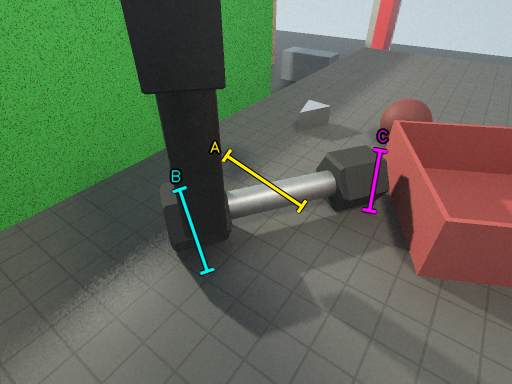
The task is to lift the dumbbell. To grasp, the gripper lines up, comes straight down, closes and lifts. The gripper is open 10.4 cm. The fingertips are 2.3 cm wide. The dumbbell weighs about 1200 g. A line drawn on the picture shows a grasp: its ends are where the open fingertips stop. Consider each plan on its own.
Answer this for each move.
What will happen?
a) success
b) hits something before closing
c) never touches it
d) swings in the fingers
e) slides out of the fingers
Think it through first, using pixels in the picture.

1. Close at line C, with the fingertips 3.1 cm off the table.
Open fingertips: (369, 210) and (380, 150)
Way in: clear.
The fingers overlap it by 1.8 cm from their tips.
They meet a corner or a slope.
That's too steep for friction to hold.
Answer: e

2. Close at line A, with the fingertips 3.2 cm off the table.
Open fingertips: (226, 155) and (302, 206)
Way in: clear.
The fingers overlap it by 0.5 cm from their tips.
They meet a corner or a slope.
That's too steep for friction to hold.
Answer: e
